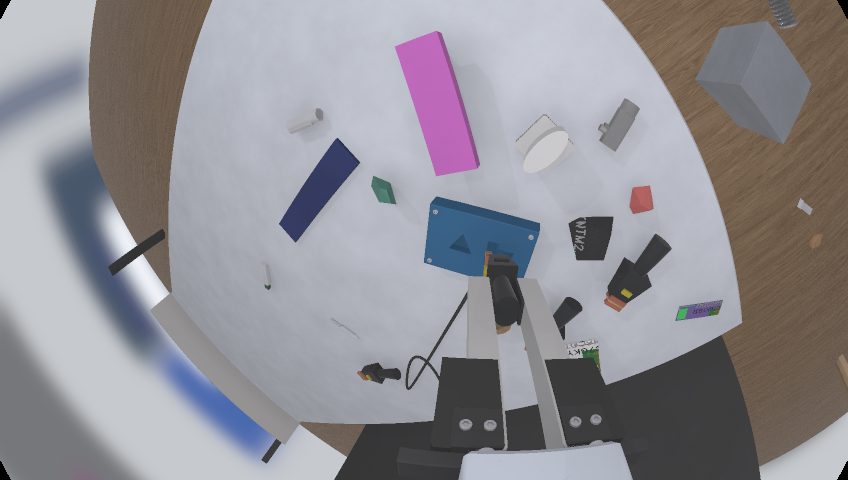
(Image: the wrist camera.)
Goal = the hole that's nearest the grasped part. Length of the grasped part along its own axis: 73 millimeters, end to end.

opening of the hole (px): (498, 256)
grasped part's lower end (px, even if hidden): (495, 261)
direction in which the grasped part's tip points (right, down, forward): [0.13, -0.33, 0.94]
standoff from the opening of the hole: 9.4 mm
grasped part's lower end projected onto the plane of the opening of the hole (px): (497, 255)
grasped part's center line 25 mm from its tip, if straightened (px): (490, 280)
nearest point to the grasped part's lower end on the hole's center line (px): (496, 262)
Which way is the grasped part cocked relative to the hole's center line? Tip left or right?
left
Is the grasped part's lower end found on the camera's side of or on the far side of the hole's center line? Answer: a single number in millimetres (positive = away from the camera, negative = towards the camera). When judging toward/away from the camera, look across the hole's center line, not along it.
-0.4
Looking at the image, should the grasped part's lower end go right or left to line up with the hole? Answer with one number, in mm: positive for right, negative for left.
0.9
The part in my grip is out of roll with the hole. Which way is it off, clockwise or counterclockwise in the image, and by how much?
Counterclockwise, by 9°.
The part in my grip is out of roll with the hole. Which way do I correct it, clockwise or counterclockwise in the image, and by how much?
Clockwise, by 9°.
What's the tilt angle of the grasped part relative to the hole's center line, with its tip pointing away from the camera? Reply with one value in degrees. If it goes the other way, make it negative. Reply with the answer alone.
14
